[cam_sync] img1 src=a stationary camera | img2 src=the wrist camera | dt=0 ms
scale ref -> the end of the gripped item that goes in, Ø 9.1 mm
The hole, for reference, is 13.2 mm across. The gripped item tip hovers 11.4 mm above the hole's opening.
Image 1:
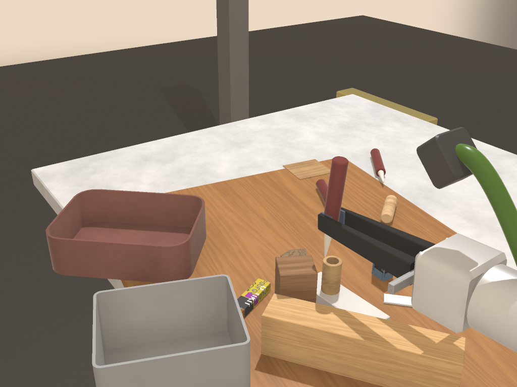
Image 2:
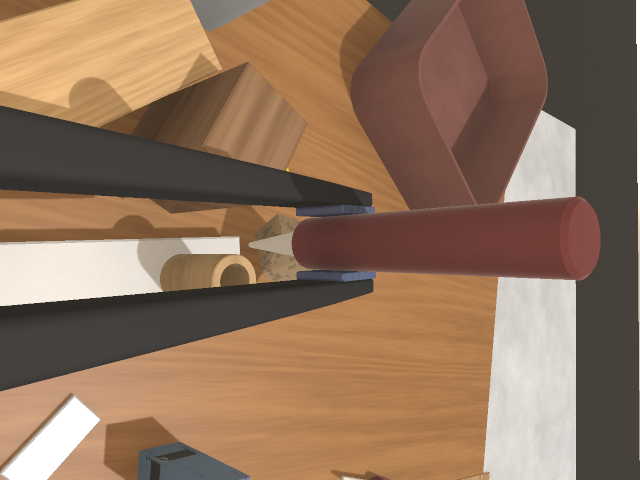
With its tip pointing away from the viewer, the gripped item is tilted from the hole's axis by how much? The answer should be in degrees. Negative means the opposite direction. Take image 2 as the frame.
+6
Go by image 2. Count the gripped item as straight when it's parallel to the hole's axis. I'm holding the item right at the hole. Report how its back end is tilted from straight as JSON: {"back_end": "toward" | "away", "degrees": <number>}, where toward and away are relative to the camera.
{"back_end": "toward", "degrees": 6}
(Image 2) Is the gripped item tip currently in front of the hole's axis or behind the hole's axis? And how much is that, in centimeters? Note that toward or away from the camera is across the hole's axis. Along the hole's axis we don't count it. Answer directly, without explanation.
In front, 0.23 cm
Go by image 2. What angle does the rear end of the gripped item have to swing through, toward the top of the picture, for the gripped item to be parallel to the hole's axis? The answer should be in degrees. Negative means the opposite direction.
0
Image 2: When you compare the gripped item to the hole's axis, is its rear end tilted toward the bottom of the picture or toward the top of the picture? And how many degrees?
0°
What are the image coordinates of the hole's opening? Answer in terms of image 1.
(332, 260)
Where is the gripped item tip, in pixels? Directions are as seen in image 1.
(325, 256)
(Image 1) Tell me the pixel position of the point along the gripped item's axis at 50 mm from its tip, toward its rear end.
(331, 215)
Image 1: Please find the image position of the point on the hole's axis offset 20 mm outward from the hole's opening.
(333, 244)
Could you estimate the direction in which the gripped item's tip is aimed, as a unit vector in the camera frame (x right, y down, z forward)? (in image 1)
[-0.06, 0.84, 0.53]
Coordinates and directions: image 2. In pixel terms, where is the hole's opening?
(235, 281)
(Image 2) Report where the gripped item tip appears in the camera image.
(250, 244)
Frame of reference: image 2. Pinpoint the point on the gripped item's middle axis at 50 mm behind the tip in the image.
(349, 242)
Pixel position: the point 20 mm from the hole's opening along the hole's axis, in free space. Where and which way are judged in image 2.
(270, 283)
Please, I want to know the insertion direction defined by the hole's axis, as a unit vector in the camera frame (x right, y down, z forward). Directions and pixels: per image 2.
[-0.71, 0.02, 0.70]
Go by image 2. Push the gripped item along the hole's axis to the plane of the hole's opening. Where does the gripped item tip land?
(231, 245)
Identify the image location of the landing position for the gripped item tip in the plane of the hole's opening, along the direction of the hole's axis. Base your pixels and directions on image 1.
(324, 265)
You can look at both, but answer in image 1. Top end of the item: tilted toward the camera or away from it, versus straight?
Toward
